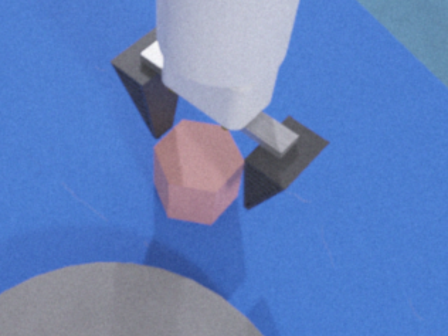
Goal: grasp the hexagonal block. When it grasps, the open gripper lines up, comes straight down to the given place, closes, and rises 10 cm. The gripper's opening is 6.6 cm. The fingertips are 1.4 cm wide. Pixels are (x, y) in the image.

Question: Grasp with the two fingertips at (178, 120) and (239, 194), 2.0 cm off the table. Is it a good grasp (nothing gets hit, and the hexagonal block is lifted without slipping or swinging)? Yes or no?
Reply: Yes
